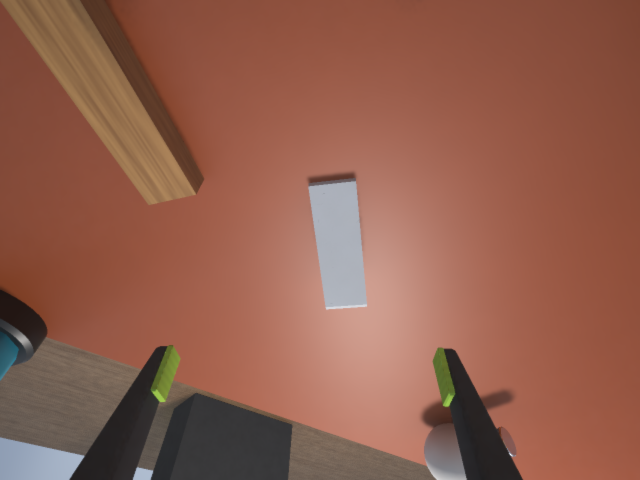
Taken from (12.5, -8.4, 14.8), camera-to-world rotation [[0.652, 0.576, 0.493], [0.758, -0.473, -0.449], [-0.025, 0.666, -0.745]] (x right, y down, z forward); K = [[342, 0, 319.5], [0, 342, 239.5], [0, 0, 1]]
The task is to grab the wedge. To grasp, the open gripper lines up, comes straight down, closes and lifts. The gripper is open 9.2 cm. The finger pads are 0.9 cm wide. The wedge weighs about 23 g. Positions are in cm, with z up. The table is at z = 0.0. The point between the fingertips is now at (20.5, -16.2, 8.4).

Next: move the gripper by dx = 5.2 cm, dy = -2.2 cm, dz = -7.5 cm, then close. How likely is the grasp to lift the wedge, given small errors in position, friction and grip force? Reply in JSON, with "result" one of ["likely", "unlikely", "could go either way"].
{"result": "could go either way"}
